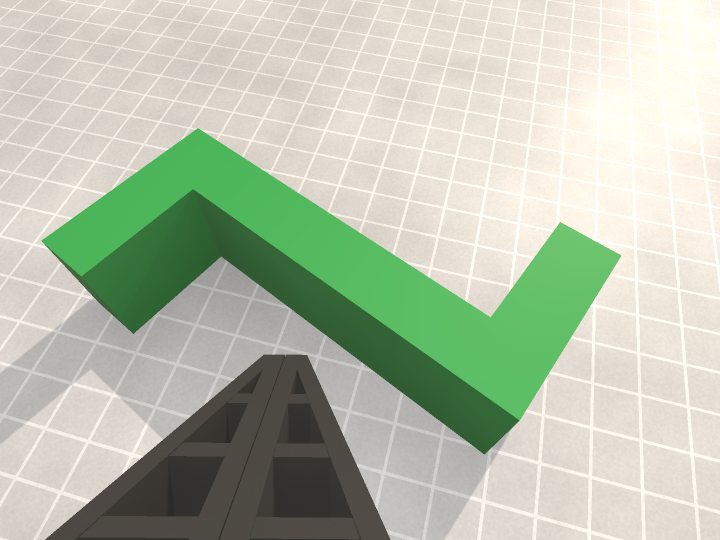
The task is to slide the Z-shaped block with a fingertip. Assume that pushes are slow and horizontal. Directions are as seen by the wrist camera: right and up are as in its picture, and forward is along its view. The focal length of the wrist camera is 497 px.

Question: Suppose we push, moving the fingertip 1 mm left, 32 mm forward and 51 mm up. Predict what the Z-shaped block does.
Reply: It slides, and turns clockwise by about 20° (seen from above).

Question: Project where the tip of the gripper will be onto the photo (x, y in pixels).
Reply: [298, 179]

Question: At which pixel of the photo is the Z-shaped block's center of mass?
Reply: [332, 281]
